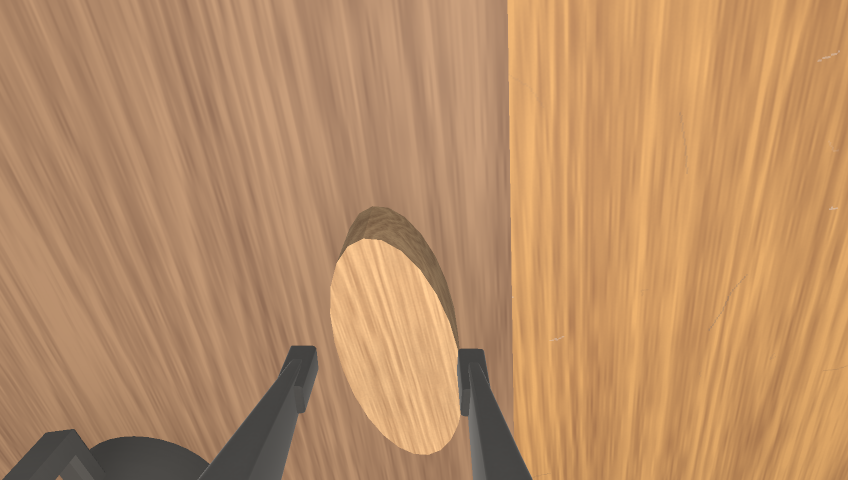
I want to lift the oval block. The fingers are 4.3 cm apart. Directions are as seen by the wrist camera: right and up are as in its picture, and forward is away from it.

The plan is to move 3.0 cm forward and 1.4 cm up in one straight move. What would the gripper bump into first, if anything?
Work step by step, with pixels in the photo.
Path of the gripper's tip: [387, 359] to [394, 299]
Height above the table: 4.0 cm to 0.7 cm
After 1.5 cm, a finger hits the oval block at [454, 342].
Answer: The oval block

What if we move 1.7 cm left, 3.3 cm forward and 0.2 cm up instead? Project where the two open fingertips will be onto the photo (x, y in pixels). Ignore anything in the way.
[293, 329] and [406, 331]
